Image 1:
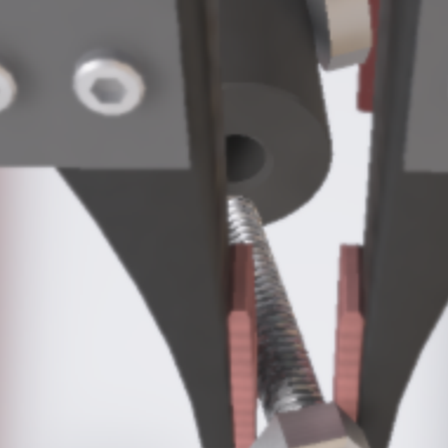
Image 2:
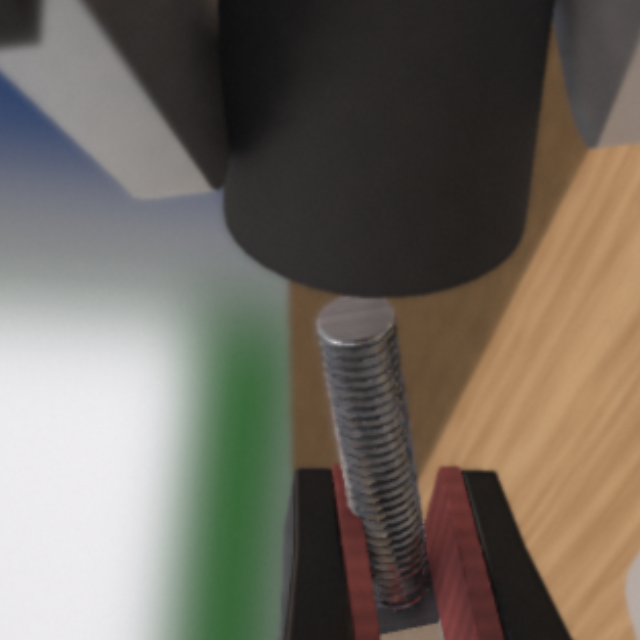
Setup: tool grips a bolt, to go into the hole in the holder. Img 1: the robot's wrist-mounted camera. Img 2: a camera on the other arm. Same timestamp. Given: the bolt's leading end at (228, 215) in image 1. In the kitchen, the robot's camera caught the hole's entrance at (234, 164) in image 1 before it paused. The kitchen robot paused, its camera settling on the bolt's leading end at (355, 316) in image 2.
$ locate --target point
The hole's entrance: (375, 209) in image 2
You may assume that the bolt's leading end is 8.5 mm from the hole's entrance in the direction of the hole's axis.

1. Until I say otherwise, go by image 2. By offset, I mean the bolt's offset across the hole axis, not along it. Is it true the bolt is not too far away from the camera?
Yes
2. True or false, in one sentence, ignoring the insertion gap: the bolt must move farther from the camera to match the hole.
True, it must move farther from the camera.
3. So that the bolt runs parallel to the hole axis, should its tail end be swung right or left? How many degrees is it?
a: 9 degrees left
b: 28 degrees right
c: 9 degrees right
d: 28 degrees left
a
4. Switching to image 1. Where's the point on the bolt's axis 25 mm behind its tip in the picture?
(292, 402)
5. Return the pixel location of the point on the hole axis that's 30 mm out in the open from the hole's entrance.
(261, 388)
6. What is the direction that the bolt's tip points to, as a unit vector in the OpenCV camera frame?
[-0.27, -0.82, 0.51]
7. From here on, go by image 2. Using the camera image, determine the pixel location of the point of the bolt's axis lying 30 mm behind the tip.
(398, 589)
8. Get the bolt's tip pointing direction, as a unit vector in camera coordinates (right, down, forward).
[-0.11, -0.88, -0.47]
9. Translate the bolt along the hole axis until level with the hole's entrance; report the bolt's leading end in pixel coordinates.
(359, 220)
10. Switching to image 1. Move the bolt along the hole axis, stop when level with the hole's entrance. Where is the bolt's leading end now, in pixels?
(221, 156)
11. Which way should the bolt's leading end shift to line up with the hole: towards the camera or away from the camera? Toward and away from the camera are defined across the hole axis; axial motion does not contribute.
Away
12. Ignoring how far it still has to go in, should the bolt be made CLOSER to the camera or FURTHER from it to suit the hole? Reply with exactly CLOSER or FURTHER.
FURTHER
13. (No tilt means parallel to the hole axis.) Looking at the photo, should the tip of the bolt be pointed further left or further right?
It should be pointed further right.
